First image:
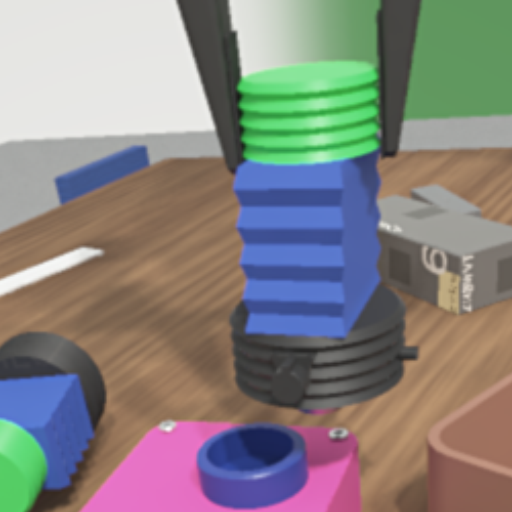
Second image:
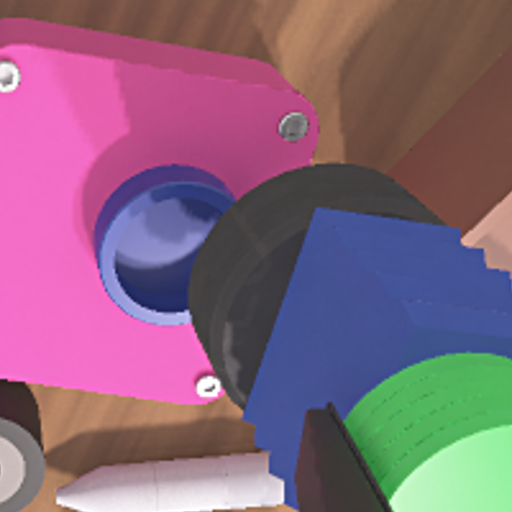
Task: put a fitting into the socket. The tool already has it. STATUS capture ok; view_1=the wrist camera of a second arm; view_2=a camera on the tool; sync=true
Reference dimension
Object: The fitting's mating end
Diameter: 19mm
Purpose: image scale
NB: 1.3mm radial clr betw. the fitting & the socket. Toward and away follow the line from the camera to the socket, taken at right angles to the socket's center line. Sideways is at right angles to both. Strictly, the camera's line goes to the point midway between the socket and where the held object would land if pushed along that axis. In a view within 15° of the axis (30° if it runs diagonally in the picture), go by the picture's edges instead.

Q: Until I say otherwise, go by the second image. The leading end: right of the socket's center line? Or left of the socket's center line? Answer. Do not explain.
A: Right

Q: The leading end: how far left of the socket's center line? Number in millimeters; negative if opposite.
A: -16.6

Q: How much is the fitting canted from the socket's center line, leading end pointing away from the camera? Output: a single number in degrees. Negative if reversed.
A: -1

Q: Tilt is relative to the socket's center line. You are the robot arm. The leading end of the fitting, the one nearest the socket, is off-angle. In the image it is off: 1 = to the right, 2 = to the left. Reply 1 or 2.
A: 2

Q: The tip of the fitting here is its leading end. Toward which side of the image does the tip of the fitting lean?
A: Left
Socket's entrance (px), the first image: (250, 448)
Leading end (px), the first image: (319, 402)
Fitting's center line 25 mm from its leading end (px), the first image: (316, 297)
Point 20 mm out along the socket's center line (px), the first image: (239, 372)
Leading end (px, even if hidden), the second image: (294, 262)
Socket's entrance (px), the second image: (176, 257)
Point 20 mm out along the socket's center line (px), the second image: (198, 309)
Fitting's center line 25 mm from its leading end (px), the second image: (348, 333)
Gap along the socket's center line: 9.8 mm
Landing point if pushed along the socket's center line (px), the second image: (279, 238)
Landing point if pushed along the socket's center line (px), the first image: (322, 439)

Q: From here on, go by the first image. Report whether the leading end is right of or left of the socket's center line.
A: Right
